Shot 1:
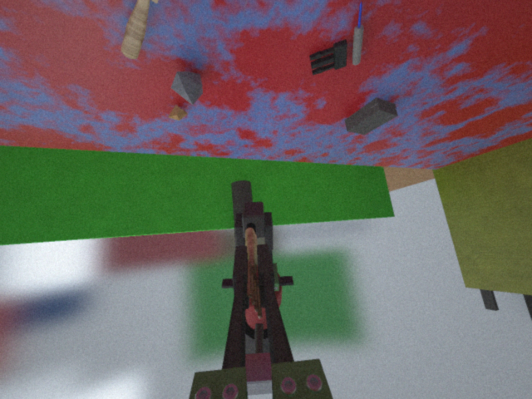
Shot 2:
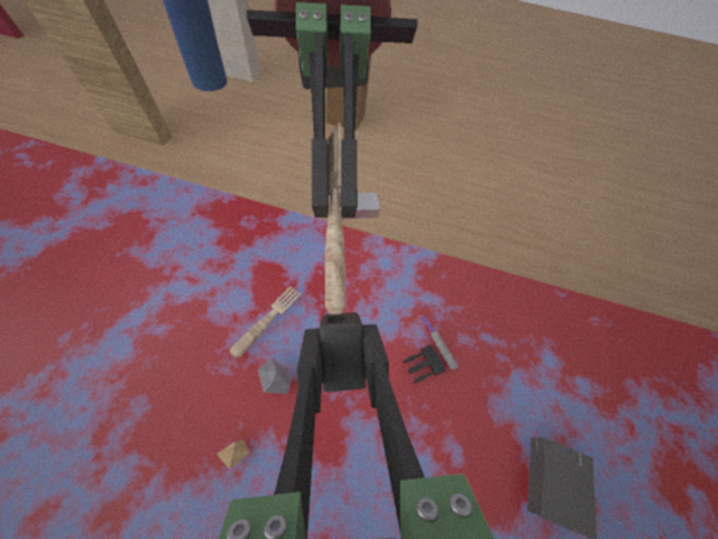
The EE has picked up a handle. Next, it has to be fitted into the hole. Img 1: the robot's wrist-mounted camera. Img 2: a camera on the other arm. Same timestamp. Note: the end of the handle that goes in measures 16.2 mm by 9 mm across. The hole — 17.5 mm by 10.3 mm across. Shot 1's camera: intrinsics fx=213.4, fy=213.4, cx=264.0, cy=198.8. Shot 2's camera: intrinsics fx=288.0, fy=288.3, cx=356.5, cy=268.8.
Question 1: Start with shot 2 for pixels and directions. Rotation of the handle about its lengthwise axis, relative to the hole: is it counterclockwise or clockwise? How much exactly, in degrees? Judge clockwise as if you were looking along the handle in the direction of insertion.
Counterclockwise, 20°

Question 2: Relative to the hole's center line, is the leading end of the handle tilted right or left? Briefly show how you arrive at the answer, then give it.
Leading end at (335, 313)
50 mm back along its center line: (334, 228)
If it were straight, that would be at (329, 227)
The difference has a component of 5.0 px right
At about 1.71 px/mm, that's 5.0 / 1.71 = 2.9 mm
Its rear end leans asin(2.9 / 50) = 3° that way, so its leading end points left
Final answer: Left

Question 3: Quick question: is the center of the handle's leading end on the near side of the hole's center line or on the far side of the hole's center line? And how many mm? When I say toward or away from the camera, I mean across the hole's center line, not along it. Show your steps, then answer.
Shot 2: leading end at (335, 313), hole at (335, 319)
Shot 1: leading end at (251, 233), hole at (251, 229)
Let g be the gap along the axis, d the offset away from shot 2's camera, and s the offset to the right in shot 2
s ≈ -0.1 mm
In shot 2 it looks 3.6 mm out along the axis: 0.97 g + 0.25 d = 3.6
In shot 1 it looks 3.8 mm out along the axis: 0.52 g - 0.85 d - 0.1 s = 3.8
Solving: g = 4.2 mm, d = -1.9 mm
Final answer: Near side, 1.9 mm

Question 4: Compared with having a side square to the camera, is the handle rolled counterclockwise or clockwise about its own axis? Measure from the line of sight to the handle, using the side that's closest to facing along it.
Counterclockwise

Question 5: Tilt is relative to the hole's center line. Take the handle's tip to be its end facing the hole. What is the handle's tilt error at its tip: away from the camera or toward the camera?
The tip is off by 9° toward the camera.

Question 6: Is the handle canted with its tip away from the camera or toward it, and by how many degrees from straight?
Tip toward the camera, 9°

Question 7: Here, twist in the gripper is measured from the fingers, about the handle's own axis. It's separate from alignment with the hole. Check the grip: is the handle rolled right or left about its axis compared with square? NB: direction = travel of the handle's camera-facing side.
Right
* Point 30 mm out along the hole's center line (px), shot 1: (250, 245)
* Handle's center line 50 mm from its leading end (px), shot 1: (252, 255)
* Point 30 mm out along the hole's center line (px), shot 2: (332, 269)
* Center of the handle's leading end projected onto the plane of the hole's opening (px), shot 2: (335, 320)
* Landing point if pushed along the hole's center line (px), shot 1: (251, 230)
